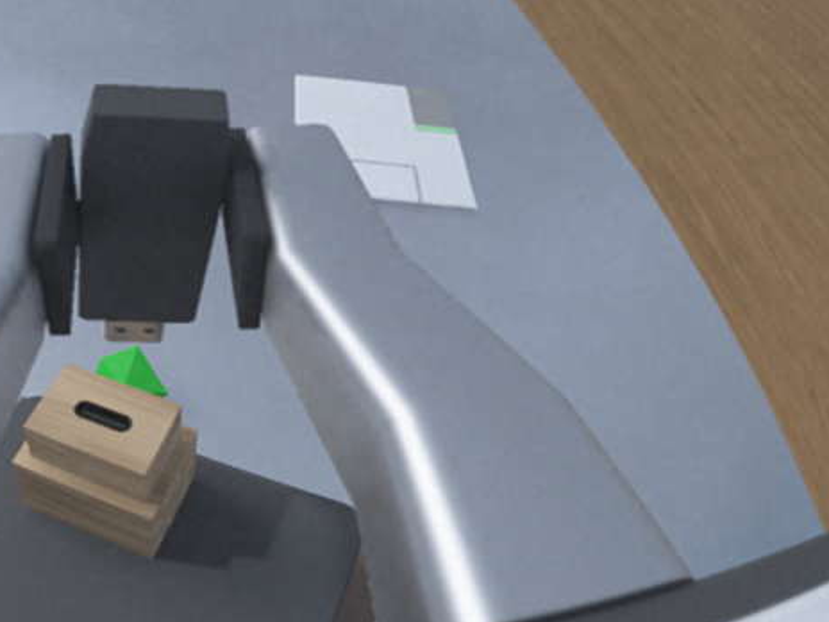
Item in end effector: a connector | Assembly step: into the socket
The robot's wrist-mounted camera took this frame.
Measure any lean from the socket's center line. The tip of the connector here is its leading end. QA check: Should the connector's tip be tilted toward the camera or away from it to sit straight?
The tip should be tilted 10° toward the camera.
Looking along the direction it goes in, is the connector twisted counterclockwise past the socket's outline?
Yes.
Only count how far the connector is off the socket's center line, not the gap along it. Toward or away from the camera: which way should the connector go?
Toward the camera
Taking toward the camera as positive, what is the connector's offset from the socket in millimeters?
-4.7 mm
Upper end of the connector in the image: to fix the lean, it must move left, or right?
left
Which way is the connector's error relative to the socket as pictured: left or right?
Right
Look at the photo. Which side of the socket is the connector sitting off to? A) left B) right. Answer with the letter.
B
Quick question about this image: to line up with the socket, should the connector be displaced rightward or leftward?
It should be displaced leftward.
